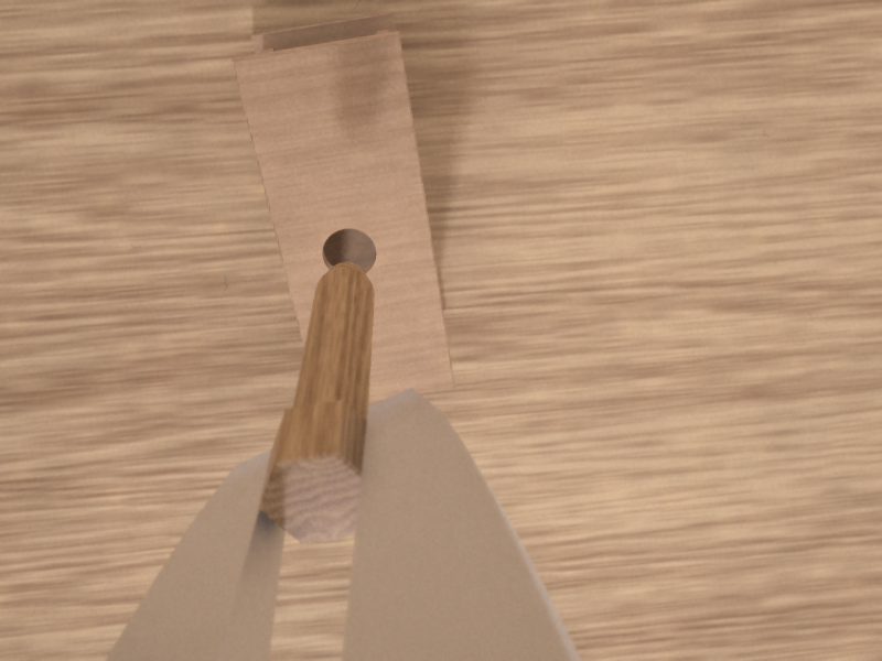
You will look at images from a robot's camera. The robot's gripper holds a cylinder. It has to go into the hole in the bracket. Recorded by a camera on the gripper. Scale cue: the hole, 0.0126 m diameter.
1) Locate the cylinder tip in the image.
[347, 279]
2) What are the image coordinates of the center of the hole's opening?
[349, 253]
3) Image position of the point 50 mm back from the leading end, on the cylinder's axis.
[330, 411]
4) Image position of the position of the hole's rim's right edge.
[376, 255]
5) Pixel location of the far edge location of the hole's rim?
[348, 278]
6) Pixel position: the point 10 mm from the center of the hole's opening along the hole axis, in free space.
[348, 270]
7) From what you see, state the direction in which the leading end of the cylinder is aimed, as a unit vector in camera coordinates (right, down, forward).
[-0.05, -0.49, 0.87]
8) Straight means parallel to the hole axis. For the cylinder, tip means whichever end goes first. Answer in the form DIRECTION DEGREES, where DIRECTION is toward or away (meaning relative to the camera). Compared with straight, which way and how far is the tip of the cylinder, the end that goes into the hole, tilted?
toward 1.9
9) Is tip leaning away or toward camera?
toward
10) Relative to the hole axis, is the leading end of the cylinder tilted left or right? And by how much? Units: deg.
right, 2.0°
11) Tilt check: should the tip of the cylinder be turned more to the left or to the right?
left
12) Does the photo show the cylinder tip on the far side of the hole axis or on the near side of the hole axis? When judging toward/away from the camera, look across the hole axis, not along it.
near side
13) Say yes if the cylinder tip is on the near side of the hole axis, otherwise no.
yes
